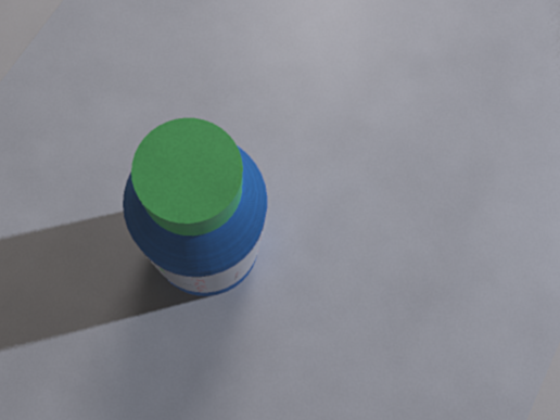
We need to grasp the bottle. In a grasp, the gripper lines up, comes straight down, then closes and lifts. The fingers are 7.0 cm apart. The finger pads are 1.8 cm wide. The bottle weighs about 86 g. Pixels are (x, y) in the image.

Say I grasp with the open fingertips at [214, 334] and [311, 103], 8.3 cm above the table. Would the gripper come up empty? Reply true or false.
true
